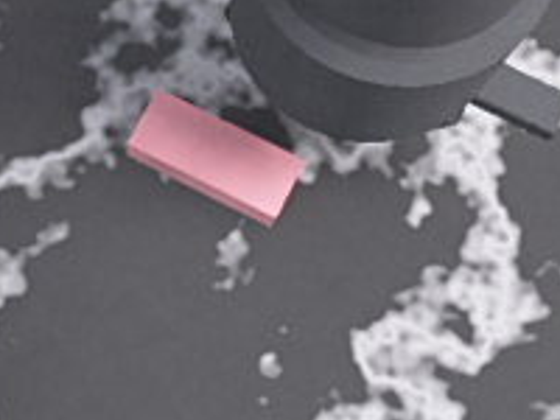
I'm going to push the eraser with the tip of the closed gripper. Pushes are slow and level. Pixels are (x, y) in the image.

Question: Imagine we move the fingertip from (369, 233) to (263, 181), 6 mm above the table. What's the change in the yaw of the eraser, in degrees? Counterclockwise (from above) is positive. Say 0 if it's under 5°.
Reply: 0
